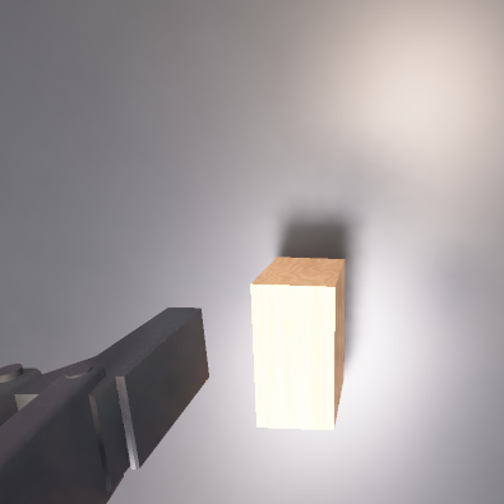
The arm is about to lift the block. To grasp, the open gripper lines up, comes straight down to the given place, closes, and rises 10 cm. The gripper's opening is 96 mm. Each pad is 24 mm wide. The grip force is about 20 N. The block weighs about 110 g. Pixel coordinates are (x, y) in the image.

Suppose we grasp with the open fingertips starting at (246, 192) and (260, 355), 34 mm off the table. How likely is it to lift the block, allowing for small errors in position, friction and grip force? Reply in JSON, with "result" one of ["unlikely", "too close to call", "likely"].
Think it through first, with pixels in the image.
Way in: a finger hits the block at (273, 371).
Answer: {"result": "unlikely"}
